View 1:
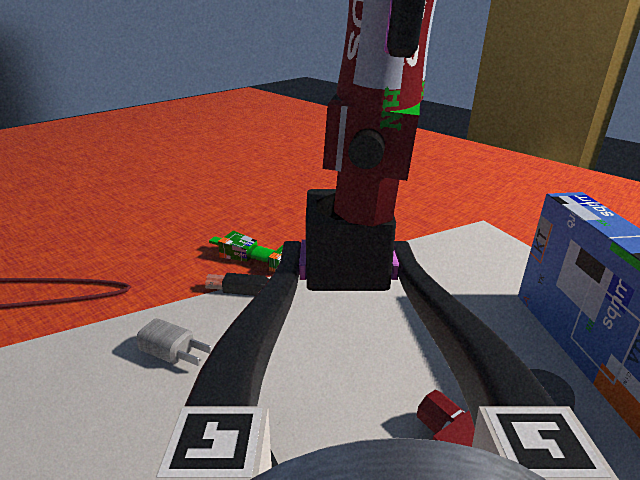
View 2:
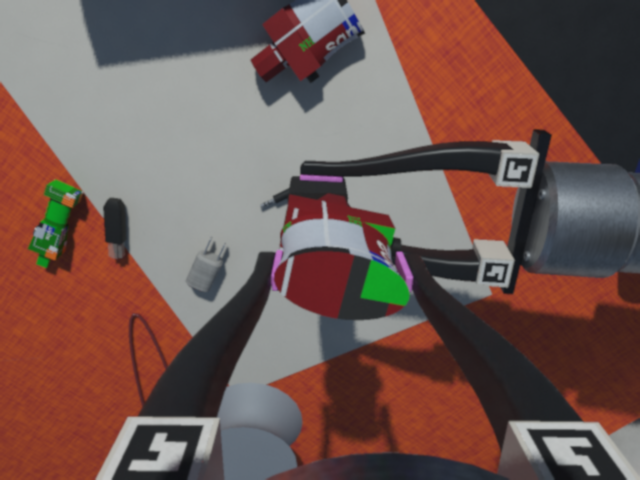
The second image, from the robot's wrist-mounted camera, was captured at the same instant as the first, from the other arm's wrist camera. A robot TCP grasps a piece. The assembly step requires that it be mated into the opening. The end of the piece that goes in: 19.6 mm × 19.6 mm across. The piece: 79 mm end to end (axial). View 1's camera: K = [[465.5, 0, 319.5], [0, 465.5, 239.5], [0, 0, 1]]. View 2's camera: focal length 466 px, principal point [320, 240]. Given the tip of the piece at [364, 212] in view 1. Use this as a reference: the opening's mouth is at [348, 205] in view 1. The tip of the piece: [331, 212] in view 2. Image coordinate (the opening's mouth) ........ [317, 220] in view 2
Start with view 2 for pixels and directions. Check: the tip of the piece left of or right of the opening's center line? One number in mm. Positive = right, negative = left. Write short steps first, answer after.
Tip at [331, 212], opening at [317, 220]
Gap along the axis ≈ 0.8 mm
Pushed straight in, it lands at [331, 212]
Its miss has a component of 14.3 px right
Scale that way ≈ 2.0 px/mm
Offset = 14.3 / 2.0 = 7.2 mm
Answer: 7.2
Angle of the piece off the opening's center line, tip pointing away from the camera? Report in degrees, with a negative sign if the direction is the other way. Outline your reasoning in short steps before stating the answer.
If it were straight, the piece would be seen about 23° from end-on
It's seen about 19° from end-on
Its rear end leans 23 - 19 = 4° toward the camera, so its tip points away from the camera
Answer: 4
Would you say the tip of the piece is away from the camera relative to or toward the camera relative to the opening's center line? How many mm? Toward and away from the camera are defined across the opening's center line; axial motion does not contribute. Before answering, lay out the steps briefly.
View 2: tip at [331, 212], opening at [317, 220]
View 1: tip at [364, 212], opening at [348, 205]
Let g be the gap along the axis, d the offset away from view 2's camera, and s the offset to the right in view 2
s ≈ 7.2 mm
In view 2 it looks -3.9 mm out along the axis: 0.4 g + 0.91 d - 0.03 s = -3.9
In view 1 it looks -2.0 mm out along the axis: 0.91 g - 0.05 d - 0.42 s = -2.0
Solving: g = 0.9 mm, d = -4.4 mm
Answer: 4.4 mm toward
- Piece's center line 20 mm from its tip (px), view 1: [371, 155]
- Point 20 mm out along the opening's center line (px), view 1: [350, 150]
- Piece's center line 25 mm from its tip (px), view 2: [334, 230]
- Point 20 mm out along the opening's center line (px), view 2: [317, 238]
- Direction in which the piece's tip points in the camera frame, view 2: [-0.02, -0.38, 0.93]
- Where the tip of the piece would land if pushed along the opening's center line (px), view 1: [364, 214]
